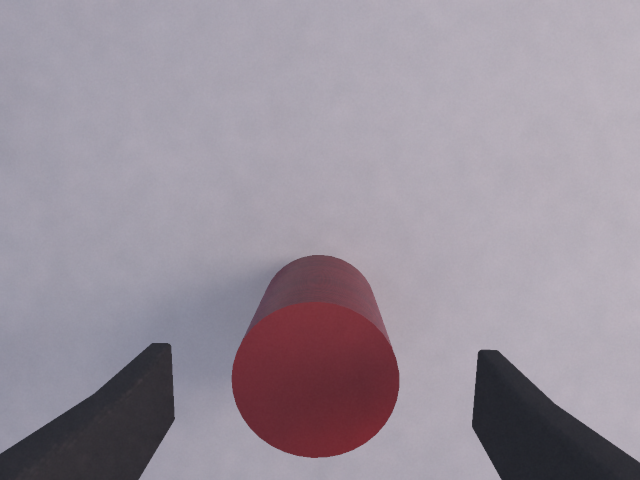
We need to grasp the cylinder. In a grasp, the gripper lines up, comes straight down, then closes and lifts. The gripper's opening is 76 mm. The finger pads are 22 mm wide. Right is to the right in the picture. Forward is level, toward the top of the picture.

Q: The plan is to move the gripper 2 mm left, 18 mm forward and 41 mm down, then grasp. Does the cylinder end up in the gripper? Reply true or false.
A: false

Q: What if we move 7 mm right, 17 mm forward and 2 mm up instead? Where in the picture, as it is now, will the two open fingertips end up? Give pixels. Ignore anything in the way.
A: [195, 320] and [511, 327]

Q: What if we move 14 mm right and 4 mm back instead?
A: [227, 399] and [528, 406]

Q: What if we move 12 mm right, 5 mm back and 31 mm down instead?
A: [243, 349] and [478, 353]
